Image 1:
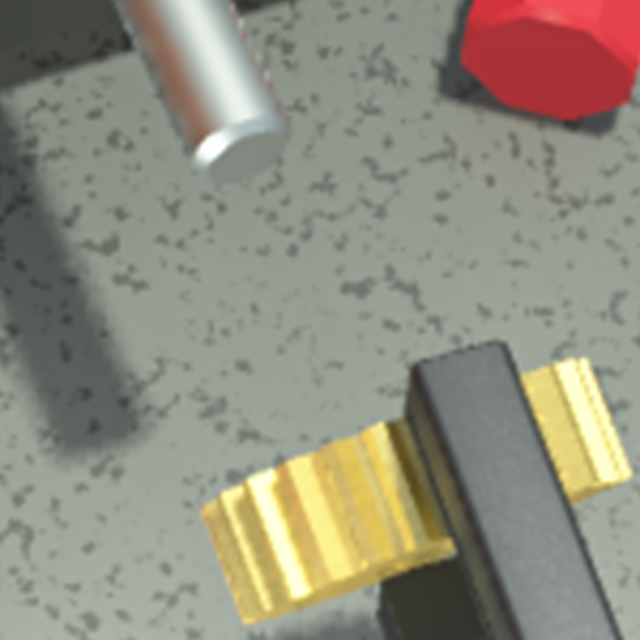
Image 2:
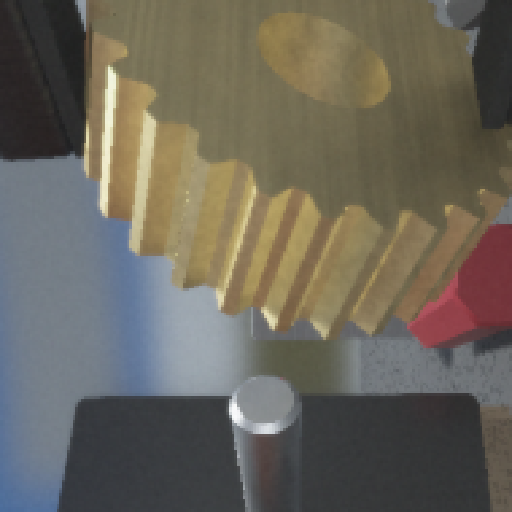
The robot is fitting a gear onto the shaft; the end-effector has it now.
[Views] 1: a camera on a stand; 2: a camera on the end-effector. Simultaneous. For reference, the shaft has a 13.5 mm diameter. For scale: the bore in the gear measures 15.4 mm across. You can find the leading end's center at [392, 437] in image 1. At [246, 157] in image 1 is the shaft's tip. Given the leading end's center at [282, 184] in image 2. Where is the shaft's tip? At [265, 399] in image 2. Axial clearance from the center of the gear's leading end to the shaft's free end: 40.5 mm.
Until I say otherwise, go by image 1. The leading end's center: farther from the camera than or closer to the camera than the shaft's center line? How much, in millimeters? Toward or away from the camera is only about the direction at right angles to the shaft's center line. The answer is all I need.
farther, 4.8 mm
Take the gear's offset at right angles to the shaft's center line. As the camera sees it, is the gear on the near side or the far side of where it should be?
the far side
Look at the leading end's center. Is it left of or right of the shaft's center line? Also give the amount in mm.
right, 1.5 mm
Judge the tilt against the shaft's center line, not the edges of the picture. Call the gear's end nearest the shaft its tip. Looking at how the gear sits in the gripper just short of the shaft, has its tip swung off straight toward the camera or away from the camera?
Its tip has swung 19° toward the camera.
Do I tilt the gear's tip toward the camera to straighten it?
No.
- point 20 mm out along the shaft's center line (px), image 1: [308, 288]
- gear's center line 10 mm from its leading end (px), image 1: [422, 513]
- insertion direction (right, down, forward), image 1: [-0.35, -0.85, 0.40]
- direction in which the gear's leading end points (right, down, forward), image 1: [-0.35, -0.93, 0.07]
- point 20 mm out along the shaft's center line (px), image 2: [258, 320]
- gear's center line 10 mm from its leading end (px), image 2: [309, 104]
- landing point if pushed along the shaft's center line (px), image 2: [287, 387]
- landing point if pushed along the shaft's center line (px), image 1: [265, 168]
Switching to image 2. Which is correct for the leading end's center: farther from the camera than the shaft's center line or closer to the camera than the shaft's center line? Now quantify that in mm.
farther, 2.5 mm
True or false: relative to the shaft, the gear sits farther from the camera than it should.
True
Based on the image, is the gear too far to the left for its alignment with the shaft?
No
